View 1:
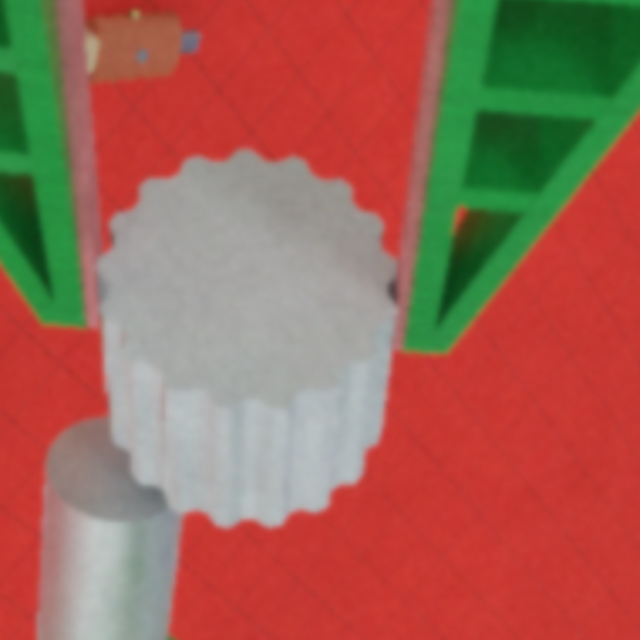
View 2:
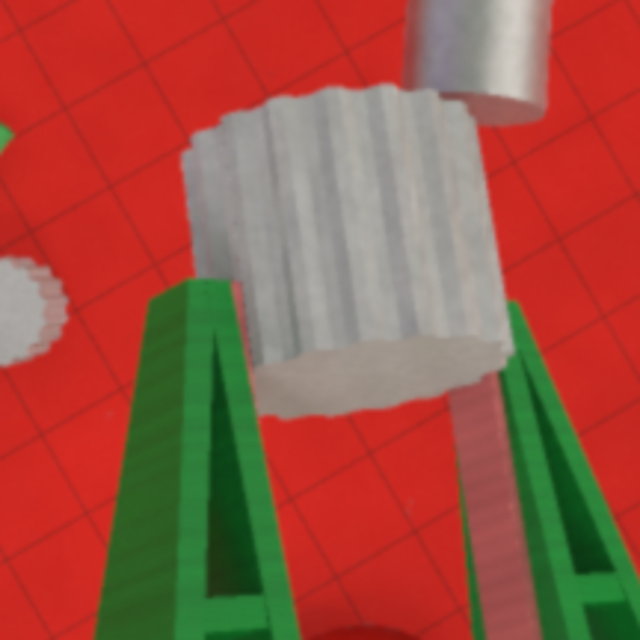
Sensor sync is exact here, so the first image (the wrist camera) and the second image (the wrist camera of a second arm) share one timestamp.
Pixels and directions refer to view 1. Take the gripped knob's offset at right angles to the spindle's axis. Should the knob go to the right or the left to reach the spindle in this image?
The left

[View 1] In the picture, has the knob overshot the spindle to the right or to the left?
It has overshot to the right.

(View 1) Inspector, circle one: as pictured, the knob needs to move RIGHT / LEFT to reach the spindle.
Left

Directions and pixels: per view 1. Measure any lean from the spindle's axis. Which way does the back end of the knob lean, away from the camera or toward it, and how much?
Toward the camera, 14 degrees.

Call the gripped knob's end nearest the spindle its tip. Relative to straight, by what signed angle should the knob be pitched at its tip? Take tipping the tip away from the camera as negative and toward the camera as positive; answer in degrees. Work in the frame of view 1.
+14°

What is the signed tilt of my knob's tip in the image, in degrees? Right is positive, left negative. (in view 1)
4°

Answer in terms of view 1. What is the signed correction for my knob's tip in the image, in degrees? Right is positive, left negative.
-4°

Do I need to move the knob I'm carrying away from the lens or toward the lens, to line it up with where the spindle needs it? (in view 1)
I need to move it toward the lens.

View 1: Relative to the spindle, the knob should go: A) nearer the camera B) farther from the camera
A

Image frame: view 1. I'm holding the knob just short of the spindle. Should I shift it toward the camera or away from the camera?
I should shift it toward the camera.
